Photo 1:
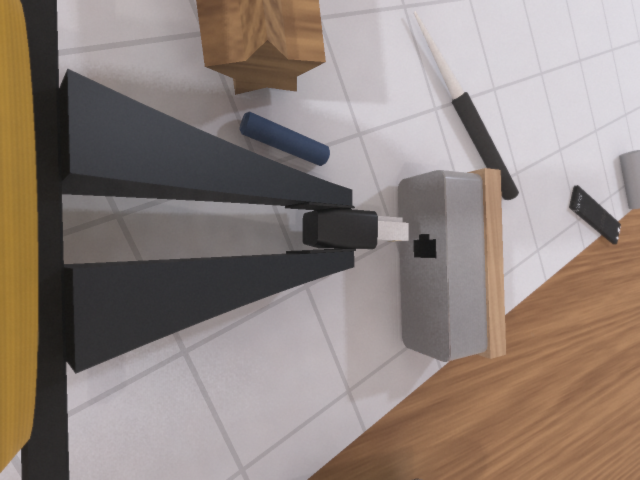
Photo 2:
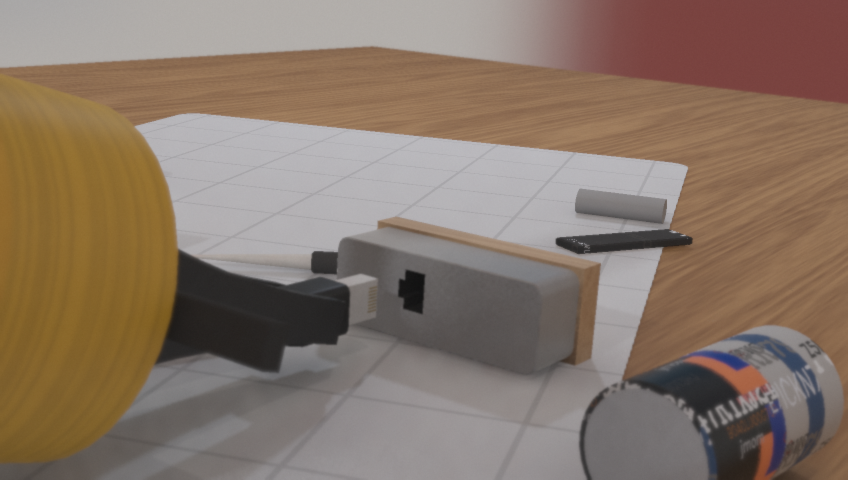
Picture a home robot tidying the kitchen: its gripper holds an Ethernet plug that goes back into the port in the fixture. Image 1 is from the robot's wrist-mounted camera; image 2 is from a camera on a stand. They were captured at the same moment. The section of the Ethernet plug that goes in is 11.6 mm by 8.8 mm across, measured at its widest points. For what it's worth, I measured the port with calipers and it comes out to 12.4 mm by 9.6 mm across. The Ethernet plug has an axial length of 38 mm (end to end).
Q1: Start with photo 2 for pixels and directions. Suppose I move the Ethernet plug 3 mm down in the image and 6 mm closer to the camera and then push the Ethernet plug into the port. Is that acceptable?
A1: No. Swing the Ethernet plug's rear end 3° closer to the camera, pivoting on its leading end. Then make that move, and push it straight in.
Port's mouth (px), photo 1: [424, 248]
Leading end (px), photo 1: [398, 232]
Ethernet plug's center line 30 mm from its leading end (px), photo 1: [330, 229]
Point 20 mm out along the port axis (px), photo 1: [384, 250]
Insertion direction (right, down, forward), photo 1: [0.89, -0.02, 0.46]
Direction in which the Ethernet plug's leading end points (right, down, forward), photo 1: [0.89, 0.03, 0.45]
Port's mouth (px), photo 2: [414, 291]
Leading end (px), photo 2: [369, 295]
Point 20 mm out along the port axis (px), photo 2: [371, 305]
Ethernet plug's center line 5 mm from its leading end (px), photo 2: [357, 298]
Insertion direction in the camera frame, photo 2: [0.59, -0.16, 0.79]
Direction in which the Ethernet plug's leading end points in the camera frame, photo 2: [0.63, -0.15, 0.76]
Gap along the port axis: 13 mm
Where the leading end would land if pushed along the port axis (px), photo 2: [396, 287]
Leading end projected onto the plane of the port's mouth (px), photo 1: [423, 232]
